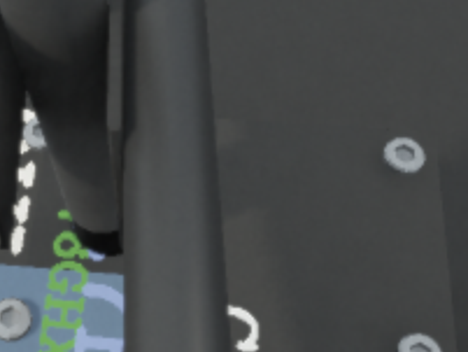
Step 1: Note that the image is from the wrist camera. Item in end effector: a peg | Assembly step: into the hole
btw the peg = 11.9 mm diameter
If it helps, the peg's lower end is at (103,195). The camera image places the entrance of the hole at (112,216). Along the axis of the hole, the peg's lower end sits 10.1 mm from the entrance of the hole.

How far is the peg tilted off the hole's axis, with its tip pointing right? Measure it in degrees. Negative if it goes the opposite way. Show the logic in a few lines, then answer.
Tip at (103,195)
30 mm back along its center line: (77,93)
If it were straight, that would be at (87,91)
The difference has a component of 9.8 px left
At about 7.84 px/mm, that's 9.8 / 7.84 = 1.3 mm
Its top leans asin(1.3 / 30) = 2° that way, so its tip points right
Answer: +2
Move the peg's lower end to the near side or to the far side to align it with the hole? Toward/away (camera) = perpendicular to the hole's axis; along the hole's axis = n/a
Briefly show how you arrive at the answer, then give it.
Tip at (103,195), hole at (112,216)
Gap along the axis ≈ 10.1 mm
Pushed straight in, it lands at (108,223)
Its miss has a component of 6.8 px to the near side
Scale that way ≈ 5.74 px/mm
Offset = 6.8 / 5.74 = 1.2 mm
Answer: far side
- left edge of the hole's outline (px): (71,222)
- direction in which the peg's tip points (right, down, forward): [0.12, 0.58, 0.81]
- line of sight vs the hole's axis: 25 degrees
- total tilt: 2 degrees
